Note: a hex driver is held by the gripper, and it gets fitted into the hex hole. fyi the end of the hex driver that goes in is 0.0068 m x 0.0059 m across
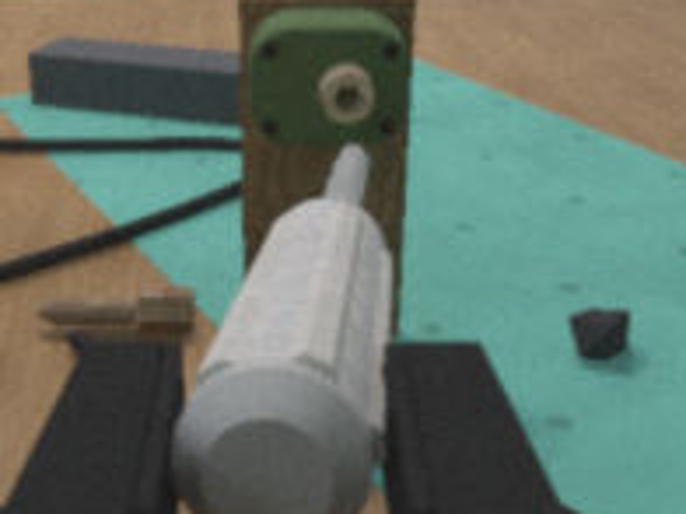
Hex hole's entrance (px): (347, 98)
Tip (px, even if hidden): (353, 158)
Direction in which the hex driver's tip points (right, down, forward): [0.11, -0.21, 0.97]
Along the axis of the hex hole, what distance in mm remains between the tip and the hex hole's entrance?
Can't tell exactly from this far: about 17 to 43 mm. A closer look would help.
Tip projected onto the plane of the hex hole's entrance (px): (346, 117)
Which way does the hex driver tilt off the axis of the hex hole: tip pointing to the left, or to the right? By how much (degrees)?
Right, 4.1 deg
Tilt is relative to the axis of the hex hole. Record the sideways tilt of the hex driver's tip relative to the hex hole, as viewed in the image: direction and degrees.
Right, 4.1°
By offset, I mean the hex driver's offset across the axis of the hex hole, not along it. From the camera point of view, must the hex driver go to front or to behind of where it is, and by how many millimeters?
To front, 5 mm
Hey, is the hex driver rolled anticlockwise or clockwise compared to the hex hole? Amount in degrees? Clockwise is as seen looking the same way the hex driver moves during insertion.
Can't tell exactly from this view: somewhere between 17.0 deg clockwise and 13.0 deg anticlockwise. I'd look again from closer, or from another side.
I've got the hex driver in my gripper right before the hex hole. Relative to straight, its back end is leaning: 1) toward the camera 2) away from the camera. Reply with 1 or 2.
1
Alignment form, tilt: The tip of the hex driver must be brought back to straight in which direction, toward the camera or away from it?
The tip must be brought back 11.9° toward the camera.
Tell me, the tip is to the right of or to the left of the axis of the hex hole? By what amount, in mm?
Left, 1 mm
